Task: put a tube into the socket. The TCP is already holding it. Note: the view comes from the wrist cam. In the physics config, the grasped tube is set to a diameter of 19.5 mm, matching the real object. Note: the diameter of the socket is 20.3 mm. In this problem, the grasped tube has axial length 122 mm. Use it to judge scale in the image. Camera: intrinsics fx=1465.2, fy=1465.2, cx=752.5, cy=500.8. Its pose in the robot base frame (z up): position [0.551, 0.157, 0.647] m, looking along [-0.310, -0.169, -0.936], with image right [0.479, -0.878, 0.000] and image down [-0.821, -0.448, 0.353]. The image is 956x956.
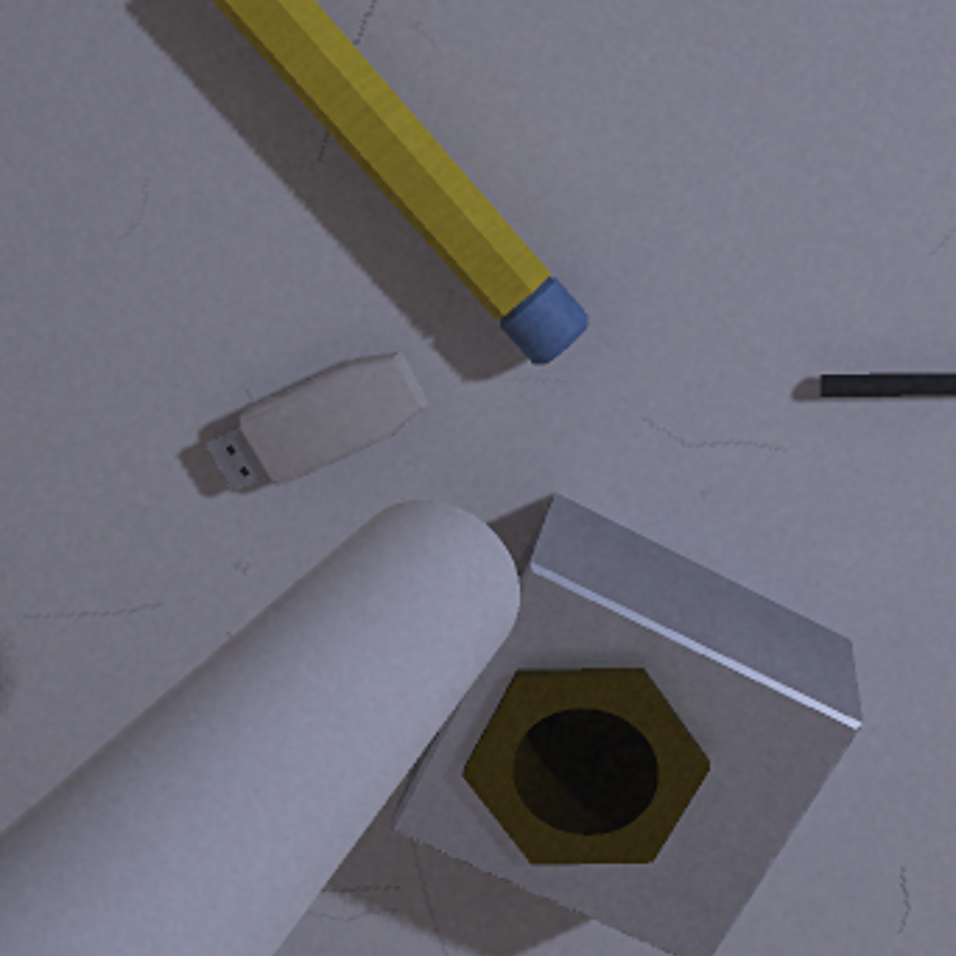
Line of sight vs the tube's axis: 29.5 deg

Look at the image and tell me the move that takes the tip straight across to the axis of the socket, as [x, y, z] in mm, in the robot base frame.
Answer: [-31.9, -30.3, 0.0]
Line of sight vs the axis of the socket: 31.8 deg

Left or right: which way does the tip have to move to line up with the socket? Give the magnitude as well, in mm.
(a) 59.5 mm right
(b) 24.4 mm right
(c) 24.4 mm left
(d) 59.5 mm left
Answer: b

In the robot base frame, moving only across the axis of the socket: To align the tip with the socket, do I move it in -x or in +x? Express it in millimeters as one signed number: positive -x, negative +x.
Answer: +31.9
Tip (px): (432, 585)
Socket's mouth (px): (585, 772)

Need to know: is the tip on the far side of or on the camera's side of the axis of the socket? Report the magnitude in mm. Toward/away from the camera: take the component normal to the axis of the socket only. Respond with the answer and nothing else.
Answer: Camera's side, 36.7 mm

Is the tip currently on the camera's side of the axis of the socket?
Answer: Yes
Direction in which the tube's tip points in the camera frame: [0.14, -0.31, 0.94]

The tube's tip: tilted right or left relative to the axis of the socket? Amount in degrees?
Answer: Right, 8.1 deg

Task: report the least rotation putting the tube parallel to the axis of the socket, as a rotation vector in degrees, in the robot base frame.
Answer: [8, 2, 0]
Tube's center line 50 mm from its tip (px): (205, 828)
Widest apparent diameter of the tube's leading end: 182 px
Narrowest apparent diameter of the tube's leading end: 159 px
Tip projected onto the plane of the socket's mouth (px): (483, 483)
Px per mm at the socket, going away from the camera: 6.3
